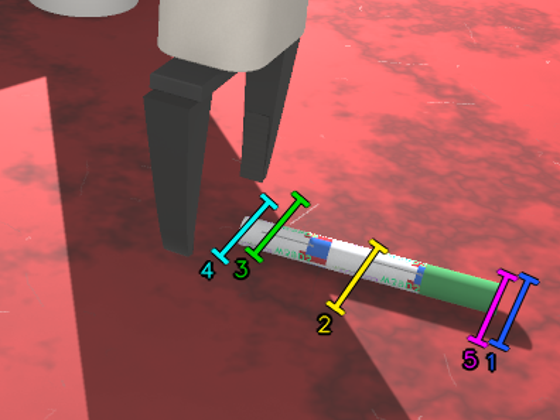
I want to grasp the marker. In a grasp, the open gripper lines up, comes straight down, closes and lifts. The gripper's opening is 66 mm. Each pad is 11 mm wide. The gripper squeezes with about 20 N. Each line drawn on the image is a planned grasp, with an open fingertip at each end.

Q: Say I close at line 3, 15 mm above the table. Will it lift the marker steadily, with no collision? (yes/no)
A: no
